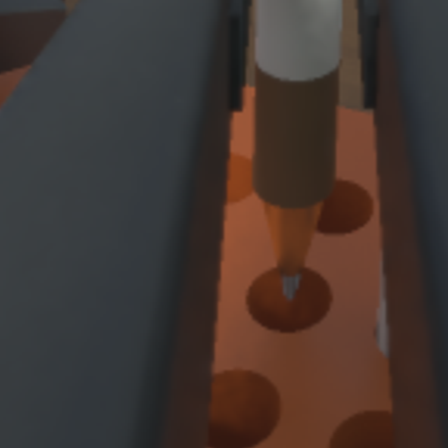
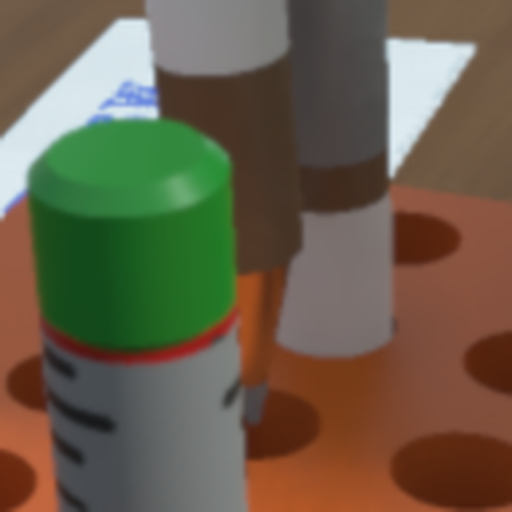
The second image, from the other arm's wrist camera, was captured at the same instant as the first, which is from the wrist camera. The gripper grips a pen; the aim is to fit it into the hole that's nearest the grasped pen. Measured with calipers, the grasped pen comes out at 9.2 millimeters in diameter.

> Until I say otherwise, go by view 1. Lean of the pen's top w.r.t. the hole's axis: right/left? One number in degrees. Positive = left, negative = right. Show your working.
Leading end at (289, 296)
30 mm back along its center line: (297, 55)
If it were straight, that would be at (293, 61)
The difference has a component of 4.8 px right
At about 9.31 px/mm, that's 4.8 / 9.31 = 0.5 mm
Its top leans asin(0.5 / 30) = 1° that way, so its leading end points left
=> -1
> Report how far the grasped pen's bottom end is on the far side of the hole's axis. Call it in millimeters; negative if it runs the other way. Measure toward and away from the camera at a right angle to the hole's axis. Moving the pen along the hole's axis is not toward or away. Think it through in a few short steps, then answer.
View 1: leading end at (289, 296), hole at (289, 297)
View 2: leading end at (253, 420), hole at (253, 422)
Let g be the gap along the axis, d the offset away from view 1's camera, and s the offset to the right in view 1
s ≈ 0.0 mm
In view 1 it looks 0.1 mm out along the axis: 0.73 g + 0.68 d = 0.1
In view 2 it looks 0.0 mm across the axis (right is positive): -1.0 d + 0.06 s = 0.0
Solving: g = 0.1 mm, d = 0.0 mm
=> 0.0
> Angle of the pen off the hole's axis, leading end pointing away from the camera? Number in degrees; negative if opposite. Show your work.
If it were straight, the pen would be seen about 47° from end-on
It's seen about 49° from end-on
Its top leans 49 - 47 = 2° away from the camera, so its leading end points towards the camera
=> -2
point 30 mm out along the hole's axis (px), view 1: (292, 63)
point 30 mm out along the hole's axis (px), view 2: (235, 53)
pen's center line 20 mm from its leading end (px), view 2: (231, 179)
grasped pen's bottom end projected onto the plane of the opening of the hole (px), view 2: (253, 422)
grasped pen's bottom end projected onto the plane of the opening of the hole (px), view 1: (289, 297)
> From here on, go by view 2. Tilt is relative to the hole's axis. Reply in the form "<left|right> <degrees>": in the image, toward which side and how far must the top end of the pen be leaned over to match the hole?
right 2
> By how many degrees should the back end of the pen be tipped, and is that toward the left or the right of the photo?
2°, toward the right.
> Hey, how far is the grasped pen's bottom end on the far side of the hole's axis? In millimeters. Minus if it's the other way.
0.0
